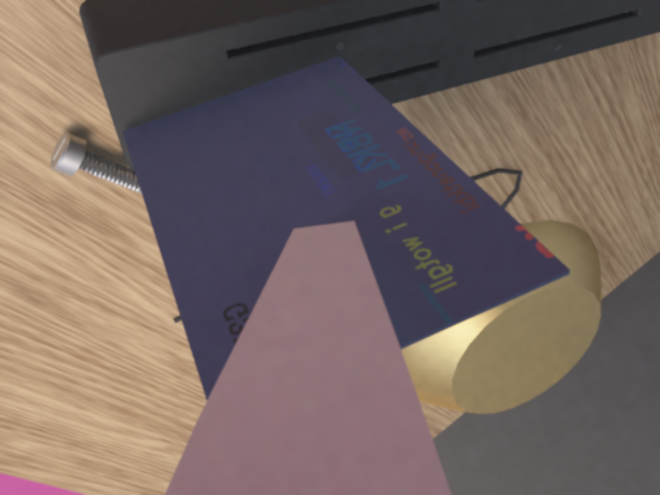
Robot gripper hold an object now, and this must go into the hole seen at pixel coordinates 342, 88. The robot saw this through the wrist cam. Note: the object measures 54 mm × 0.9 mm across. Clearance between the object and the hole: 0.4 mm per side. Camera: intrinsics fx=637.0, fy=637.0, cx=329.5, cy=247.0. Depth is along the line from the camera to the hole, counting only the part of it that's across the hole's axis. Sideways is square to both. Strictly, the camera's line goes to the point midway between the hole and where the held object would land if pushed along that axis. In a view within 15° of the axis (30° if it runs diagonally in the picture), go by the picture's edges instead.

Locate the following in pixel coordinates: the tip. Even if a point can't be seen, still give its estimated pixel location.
(234, 94)
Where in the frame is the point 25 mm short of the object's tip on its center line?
(267, 142)
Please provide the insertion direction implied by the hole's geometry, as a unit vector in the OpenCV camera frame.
[-0.38, -0.58, 0.73]
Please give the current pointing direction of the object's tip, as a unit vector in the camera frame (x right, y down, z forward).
[-0.38, -0.58, 0.73]
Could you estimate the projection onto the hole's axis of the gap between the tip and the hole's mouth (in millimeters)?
1.7
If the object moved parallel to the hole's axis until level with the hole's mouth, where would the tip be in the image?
(232, 91)
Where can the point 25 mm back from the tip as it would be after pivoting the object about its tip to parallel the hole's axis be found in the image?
(267, 142)
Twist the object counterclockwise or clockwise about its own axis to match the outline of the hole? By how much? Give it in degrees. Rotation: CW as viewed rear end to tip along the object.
6 deg clockwise
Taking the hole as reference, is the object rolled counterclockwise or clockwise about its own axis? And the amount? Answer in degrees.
6 deg counterclockwise
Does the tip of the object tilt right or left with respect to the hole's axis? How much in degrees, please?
0 deg
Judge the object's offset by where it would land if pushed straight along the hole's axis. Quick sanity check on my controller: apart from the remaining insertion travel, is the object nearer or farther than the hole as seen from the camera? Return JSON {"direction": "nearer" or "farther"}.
{"direction": "nearer"}
